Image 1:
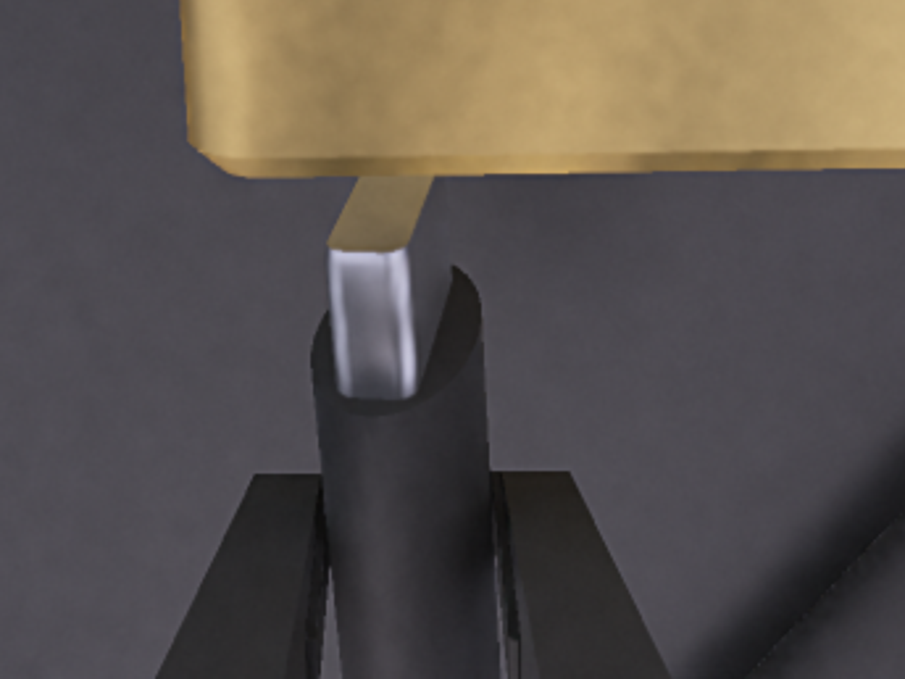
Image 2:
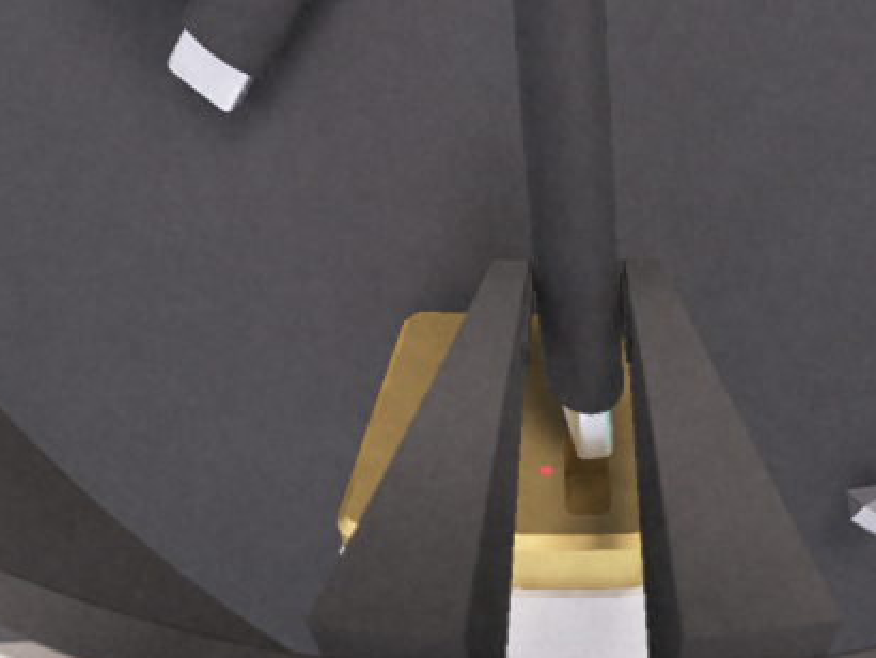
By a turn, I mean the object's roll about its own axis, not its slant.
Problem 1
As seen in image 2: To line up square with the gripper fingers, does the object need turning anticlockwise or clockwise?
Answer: clockwise
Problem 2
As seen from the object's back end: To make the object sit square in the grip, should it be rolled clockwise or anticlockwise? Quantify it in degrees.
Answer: 11 degrees clockwise
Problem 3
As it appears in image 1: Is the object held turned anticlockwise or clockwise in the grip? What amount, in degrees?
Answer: 11 degrees clockwise
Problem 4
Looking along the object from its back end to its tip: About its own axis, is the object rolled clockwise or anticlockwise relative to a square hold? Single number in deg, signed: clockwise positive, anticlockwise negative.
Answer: -11
